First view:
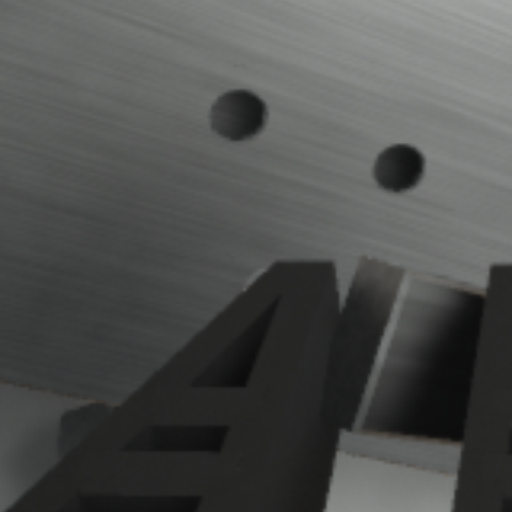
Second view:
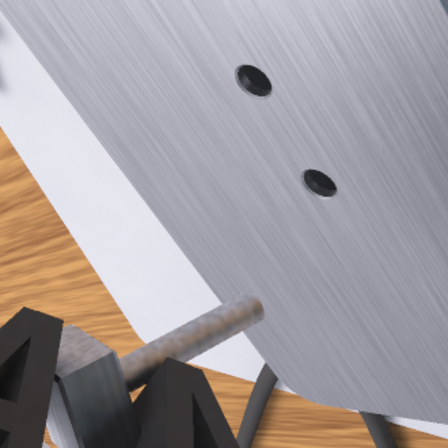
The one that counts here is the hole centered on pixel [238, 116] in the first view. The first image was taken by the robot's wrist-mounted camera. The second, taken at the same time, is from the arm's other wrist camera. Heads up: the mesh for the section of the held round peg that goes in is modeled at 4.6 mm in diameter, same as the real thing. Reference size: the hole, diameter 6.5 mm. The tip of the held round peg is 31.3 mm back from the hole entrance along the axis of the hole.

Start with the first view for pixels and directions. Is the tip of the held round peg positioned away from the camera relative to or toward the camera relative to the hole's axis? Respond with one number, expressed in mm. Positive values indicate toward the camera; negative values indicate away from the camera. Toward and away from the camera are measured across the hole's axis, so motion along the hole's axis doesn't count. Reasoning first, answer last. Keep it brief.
The first view: tip at (262, 290), hole at (238, 116)
The second view: tip at (254, 305), hole at (319, 184)
Let g be the gap along the axis, d the offset away from the first view's camera, and s the offset to the right in the first view
s ≈ -2.6 mm
In the first view it looks 18.3 mm out along the axis: 0.26 g + 0.97 d + 0.03 s = 18.3
In the second view it looks 19.2 mm out along the axis: 0.81 g - 0.58 d + 0.02 s = 19.2
Solving: g = 31.3 mm, d = 10.6 mm
Answer: -10.6
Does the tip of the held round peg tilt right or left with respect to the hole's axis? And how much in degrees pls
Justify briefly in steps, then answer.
Tip at (262, 290)
30 mm back along its center line: (438, 360)
If it were straight, that would be at (297, 425)
The difference has a component of 154.8 px right
At about 12.29 px/mm, that's 154.8 / 12.29 = 12.6 mm
Its tail end leans asin(12.6 / 30) = 25° that way, so its tip points left
Answer: 25 deg left
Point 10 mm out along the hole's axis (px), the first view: (245, 137)
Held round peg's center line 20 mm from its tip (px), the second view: (130, 372)
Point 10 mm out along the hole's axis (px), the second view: (291, 224)
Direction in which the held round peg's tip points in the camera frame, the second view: [0.79, -0.32, 0.53]
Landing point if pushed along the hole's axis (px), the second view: (352, 161)
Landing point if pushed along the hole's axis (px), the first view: (239, 199)
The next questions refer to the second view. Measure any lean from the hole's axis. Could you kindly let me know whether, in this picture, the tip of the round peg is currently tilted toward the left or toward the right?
The tip is tilted toward the right.
